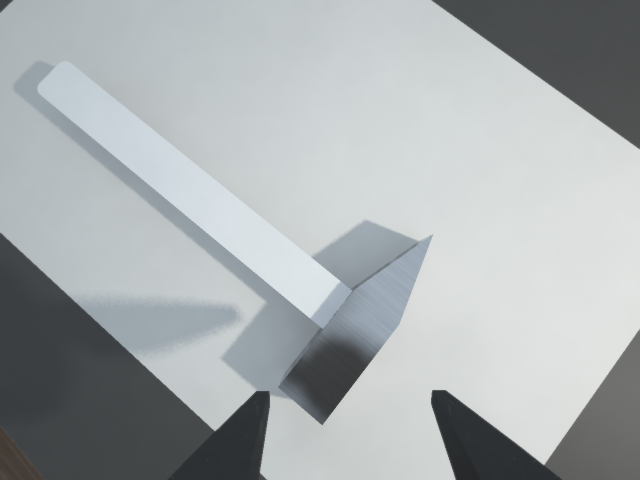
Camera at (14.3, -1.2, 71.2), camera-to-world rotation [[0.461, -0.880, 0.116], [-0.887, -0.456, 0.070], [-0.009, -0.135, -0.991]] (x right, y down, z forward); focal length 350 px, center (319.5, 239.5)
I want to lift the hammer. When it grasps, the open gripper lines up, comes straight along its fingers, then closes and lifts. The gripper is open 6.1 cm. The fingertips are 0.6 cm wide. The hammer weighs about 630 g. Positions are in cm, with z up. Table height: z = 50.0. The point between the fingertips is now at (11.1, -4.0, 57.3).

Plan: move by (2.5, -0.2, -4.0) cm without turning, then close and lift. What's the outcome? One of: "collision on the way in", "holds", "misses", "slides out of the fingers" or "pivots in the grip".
misses

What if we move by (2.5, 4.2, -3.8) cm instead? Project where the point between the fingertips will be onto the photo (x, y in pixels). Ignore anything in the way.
(293, 286)

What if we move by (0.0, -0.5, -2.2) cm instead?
(356, 386)

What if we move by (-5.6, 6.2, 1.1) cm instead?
(117, 471)

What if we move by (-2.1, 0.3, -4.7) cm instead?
(318, 403)

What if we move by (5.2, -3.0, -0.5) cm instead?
(474, 308)

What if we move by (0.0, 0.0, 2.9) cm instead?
(358, 427)

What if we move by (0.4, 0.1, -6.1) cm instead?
(343, 354)
